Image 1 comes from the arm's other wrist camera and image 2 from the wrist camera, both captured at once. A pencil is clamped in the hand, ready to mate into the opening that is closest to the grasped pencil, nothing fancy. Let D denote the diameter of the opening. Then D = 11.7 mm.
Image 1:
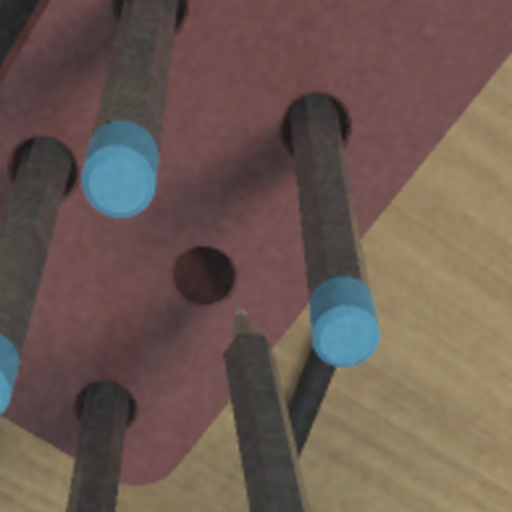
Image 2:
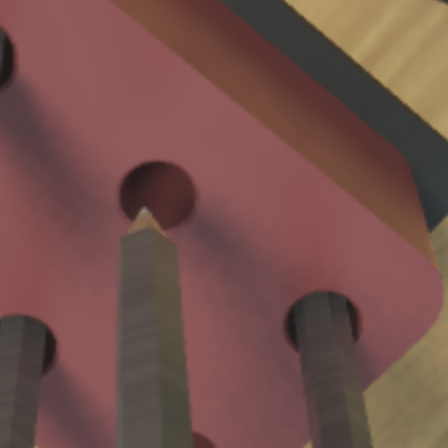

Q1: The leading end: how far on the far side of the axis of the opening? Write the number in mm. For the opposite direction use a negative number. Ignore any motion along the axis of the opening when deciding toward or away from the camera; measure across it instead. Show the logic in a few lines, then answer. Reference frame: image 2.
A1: Image 2: leading end at (144, 210), opening at (157, 198)
Image 1: leading end at (240, 309), opening at (204, 277)
Let g be the gap along the axis, d the offset away from image 2's camera, and s the offset to the right in image 2
s ≈ -1.9 mm
In image 2 it looks 1.7 mm out along the axis: 0.43 g + 0.9 d + 0.01 s = 1.7
In image 1 it looks 6.6 mm across the axis (right is positive): -0.99 d + 0.12 s = 6.6
Solving: g = 18.4 mm, d = -6.9 mm
Answer: -6.9
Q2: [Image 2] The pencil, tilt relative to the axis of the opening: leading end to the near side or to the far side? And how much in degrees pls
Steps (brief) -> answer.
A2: Leading end at (144, 210)
50 mm back along its center line: (150, 365)
If it were straight, that would be at (141, 397)
The difference has a component of 30.7 px to the near side
At about 7.2 px/mm, that's 30.7 / 7.2 = 4.3 mm
Its rear end leans asin(4.3 / 50) = 5° that way, so its leading end points to the far side
Answer: 5° to the far side
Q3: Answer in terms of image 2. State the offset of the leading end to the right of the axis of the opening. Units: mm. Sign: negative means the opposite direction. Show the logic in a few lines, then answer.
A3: Leading end at (144, 210), opening at (157, 198)
Gap along the axis ≈ 18.4 mm
Pushed straight in, it lands at (145, 156)
Its miss has a component of 12.7 px left
Scale that way ≈ 6.58 px/mm
Offset = 12.7 / 6.58 = 1.9 mm
Answer: -1.9
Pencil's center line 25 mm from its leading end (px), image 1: (254, 379)
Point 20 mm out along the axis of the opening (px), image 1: (202, 325)
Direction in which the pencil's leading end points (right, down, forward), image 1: [-0.12, -0.63, 0.77]
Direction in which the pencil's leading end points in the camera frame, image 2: [-0.02, -0.52, 0.85]
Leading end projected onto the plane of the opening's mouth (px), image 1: (239, 265)
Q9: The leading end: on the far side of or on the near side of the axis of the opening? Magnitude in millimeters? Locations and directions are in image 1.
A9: 2.6 mm to the near side
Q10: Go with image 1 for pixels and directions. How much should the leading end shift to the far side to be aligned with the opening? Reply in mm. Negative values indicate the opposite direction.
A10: 2.6
